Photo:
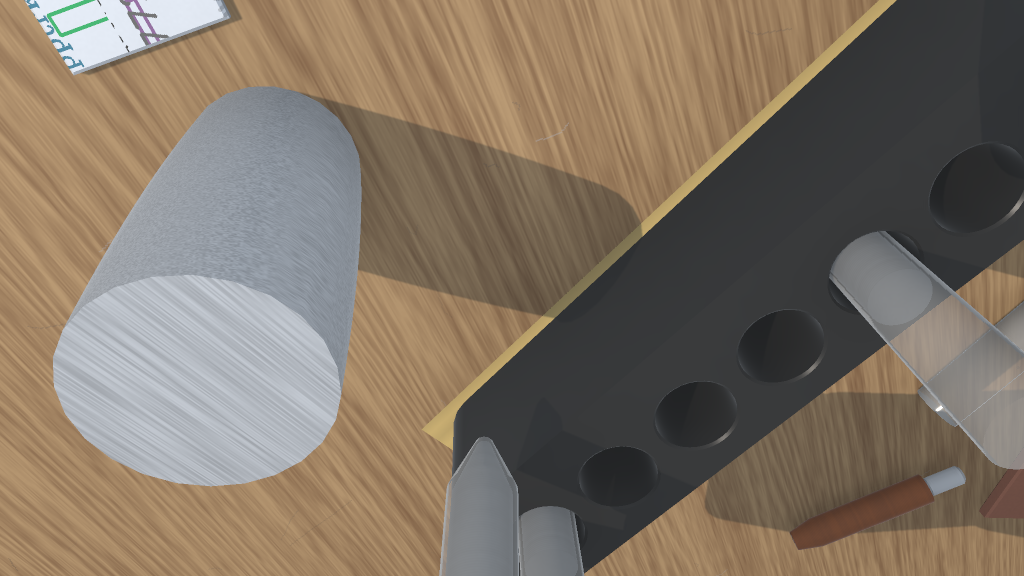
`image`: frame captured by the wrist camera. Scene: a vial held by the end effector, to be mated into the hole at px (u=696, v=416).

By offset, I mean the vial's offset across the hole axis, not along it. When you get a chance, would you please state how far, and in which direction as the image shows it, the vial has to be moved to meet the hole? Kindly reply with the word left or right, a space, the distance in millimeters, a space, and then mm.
right 41 mm
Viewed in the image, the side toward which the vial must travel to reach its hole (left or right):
Right
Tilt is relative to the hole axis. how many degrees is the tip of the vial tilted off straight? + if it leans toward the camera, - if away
+7°
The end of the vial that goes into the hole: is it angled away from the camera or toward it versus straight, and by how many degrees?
Toward the camera, 7°
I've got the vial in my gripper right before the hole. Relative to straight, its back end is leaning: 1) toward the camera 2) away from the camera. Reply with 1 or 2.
2
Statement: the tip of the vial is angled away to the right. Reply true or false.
true
